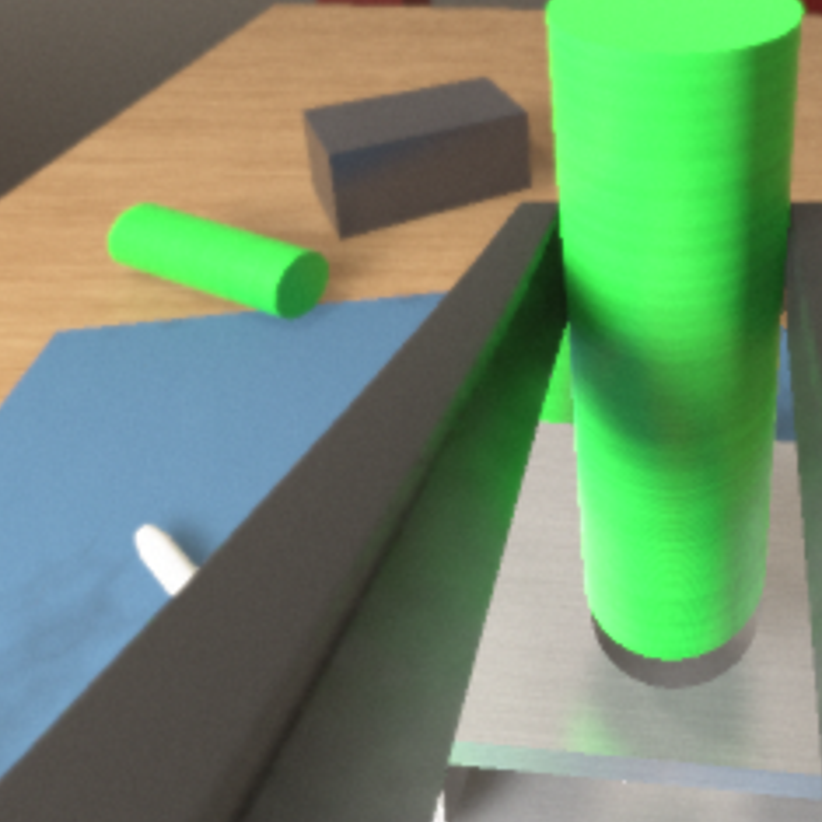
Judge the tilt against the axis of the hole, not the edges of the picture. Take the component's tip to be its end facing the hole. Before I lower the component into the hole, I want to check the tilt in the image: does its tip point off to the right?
Yes
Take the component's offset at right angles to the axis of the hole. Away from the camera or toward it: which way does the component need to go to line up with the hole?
away
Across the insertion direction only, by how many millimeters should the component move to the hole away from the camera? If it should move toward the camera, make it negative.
+4.8 mm
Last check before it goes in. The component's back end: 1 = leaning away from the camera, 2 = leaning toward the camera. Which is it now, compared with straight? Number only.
2
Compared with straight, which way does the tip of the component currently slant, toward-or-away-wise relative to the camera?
Away from the camera
